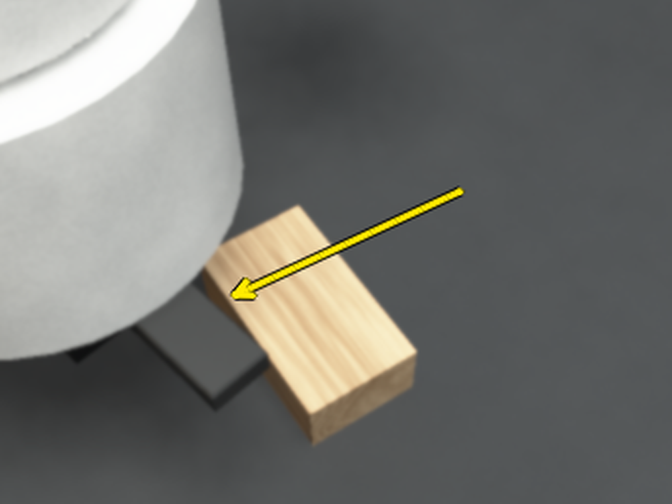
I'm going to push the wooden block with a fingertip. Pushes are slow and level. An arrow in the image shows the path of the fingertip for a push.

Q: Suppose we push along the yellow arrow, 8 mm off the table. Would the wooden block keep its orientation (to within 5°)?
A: No
